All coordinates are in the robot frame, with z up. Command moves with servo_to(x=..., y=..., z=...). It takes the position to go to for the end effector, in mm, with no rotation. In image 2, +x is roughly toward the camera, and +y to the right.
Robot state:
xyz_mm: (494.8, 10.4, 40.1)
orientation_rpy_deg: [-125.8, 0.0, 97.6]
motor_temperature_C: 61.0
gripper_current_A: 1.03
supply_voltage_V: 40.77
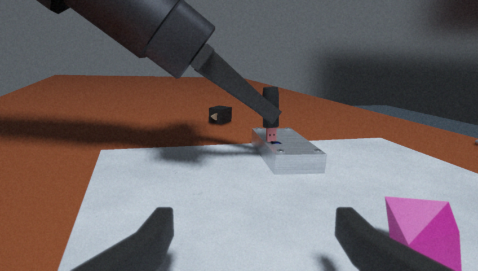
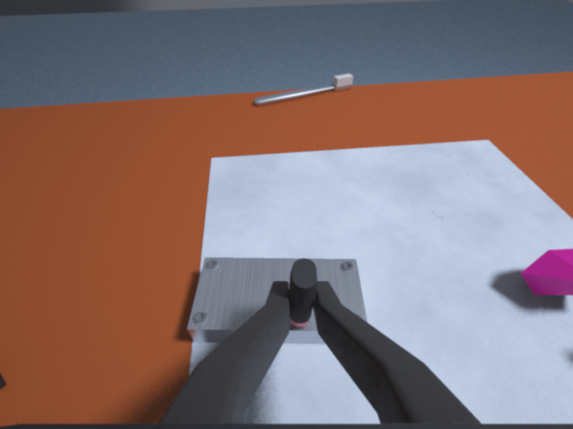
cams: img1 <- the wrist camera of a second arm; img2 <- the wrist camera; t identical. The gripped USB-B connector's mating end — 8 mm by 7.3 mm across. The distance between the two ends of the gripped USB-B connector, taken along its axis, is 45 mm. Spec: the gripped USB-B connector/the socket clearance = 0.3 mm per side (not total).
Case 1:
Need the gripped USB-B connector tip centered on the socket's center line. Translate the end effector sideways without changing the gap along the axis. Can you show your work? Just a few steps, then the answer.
Now at (494.8, 10.4, 40.1)
Move by (-4.3, -0.3, 0.0)
x: 494.8 - 4.3 = 490.5
y: 10.4 - 0.3 = 10.1
z: 40.1 + 0.0 = 40.1
Answer: servo_to(x=490.5, y=10.1, z=40.1)

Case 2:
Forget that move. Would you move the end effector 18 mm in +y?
servo_to(x=494.8, y=28.4, z=40.1)

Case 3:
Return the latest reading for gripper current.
1.03 A
